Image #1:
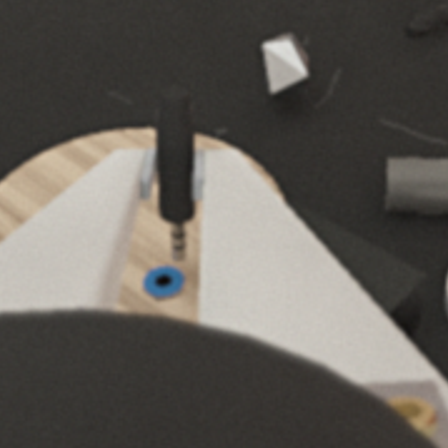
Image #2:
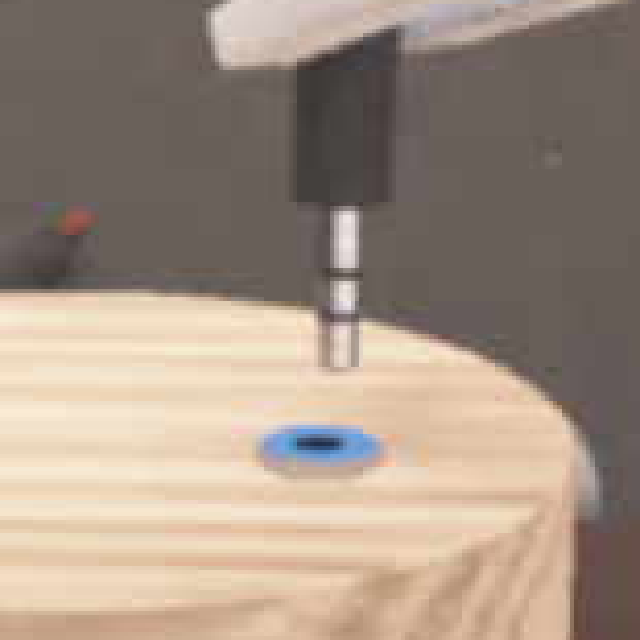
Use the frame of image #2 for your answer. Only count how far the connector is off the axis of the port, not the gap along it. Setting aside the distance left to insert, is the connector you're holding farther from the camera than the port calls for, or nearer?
Farther
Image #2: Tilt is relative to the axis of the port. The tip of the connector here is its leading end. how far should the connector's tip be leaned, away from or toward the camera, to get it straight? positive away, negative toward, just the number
+5.6°
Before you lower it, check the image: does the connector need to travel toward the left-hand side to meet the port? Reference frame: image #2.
Yes
